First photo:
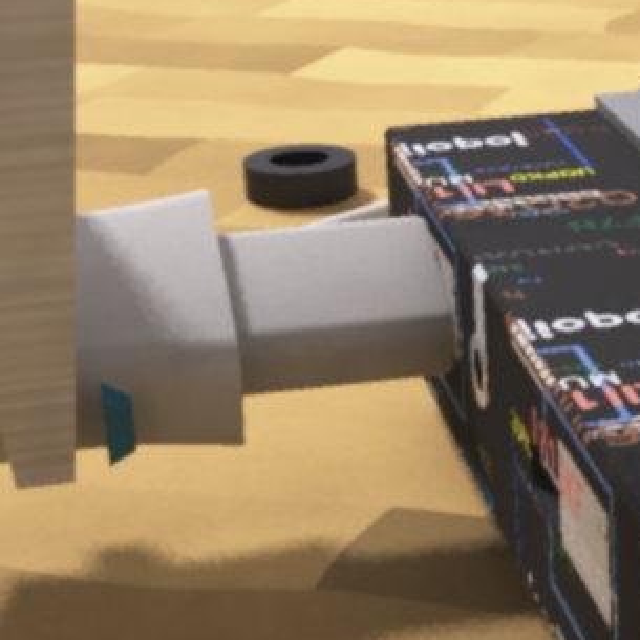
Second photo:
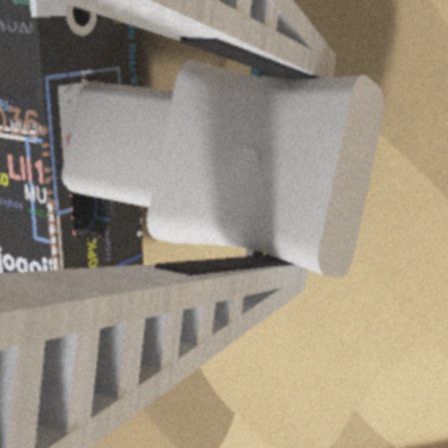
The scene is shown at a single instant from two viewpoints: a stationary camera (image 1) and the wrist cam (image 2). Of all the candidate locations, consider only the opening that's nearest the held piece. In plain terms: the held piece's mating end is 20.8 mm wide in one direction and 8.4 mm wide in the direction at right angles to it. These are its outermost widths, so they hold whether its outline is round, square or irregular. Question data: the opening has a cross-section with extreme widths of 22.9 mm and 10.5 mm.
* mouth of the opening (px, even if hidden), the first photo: [426, 280]
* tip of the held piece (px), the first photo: [437, 293]
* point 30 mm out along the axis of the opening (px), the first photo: [158, 308]
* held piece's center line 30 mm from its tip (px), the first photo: [162, 321]
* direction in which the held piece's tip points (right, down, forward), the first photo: [0.96, -0.11, 0.24]
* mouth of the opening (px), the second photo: [91, 180]
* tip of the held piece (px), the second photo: [85, 137]
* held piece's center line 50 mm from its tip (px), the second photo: [322, 174]
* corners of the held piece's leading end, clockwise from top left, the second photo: [82, 80], [110, 92], [88, 192], [59, 185]
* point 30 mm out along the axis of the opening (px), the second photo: [221, 204]
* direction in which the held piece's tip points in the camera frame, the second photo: [-0.88, -0.18, 0.43]
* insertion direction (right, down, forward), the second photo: [-0.89, -0.18, 0.43]
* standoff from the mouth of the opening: 0.2 mm
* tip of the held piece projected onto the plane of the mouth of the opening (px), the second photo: [84, 137]
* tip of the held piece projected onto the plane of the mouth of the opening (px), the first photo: [439, 293]

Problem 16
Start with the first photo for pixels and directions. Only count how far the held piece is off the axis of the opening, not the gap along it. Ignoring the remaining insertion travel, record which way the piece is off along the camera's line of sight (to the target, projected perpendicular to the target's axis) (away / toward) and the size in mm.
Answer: Toward, 8.6 mm

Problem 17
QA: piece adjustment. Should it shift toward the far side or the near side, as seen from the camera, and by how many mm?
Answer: Far side, 8.6 mm

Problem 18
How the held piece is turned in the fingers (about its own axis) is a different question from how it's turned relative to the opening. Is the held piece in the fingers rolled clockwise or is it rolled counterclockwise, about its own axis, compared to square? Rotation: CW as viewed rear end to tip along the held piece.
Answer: clockwise

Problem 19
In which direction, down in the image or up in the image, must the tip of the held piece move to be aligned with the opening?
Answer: up

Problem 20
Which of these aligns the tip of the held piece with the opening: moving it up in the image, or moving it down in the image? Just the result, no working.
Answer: up

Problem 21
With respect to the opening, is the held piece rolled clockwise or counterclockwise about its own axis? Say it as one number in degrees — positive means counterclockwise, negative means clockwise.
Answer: -23

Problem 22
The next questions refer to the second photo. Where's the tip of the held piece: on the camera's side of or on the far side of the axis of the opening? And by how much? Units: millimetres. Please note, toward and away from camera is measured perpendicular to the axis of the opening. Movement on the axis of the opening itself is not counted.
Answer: camera's side, 3.8 mm

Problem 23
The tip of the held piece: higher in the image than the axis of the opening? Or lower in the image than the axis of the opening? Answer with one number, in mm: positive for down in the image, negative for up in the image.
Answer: -7.9

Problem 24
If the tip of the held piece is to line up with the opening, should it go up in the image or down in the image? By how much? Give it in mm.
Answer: down, 7.9 mm

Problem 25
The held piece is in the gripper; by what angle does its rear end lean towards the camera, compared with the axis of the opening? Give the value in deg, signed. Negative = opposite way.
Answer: 0
